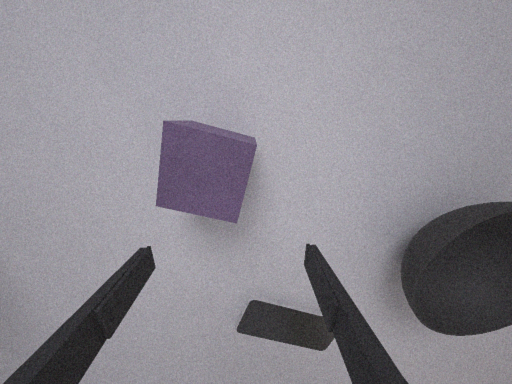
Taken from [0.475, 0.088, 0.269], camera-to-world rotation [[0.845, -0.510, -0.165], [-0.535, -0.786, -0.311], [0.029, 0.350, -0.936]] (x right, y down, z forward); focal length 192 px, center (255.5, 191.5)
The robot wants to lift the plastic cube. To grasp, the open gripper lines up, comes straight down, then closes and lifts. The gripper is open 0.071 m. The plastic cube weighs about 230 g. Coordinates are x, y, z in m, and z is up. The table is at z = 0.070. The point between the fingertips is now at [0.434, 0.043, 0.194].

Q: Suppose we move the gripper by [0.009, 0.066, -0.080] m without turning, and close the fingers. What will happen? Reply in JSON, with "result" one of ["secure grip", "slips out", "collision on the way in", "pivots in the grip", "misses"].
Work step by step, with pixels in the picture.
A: Open fingertips: [151, 119] and [246, 119]
Their height above the table: 0.045 m
Way in: clear.
The fingers overlap it by 0.019 m from their tips.
They meet a corner or a slope.
That's too steep for friction to hold.
Answer: {"result": "slips out"}
